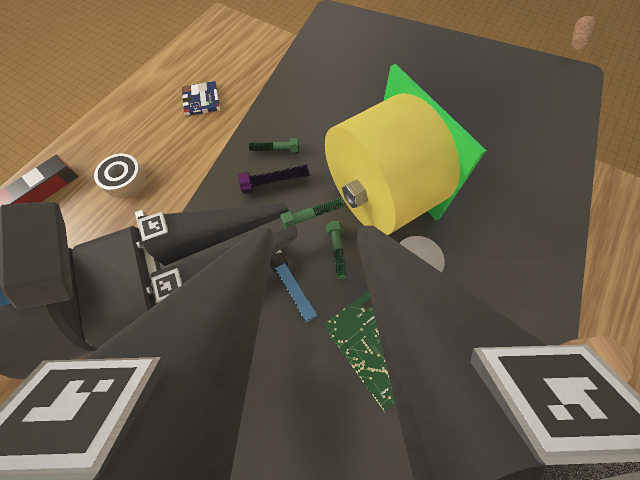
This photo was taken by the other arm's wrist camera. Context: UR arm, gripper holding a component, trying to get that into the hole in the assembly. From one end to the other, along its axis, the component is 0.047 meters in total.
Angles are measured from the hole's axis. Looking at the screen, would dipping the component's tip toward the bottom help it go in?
No

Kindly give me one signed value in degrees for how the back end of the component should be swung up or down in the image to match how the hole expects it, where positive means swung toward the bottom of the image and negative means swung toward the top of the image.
+10°

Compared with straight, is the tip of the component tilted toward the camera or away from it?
The tip is tilted 5° toward the camera.

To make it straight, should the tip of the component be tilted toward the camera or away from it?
The tip should be tilted 5° away from the camera.

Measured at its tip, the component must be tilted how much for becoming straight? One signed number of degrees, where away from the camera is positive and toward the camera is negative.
+5°
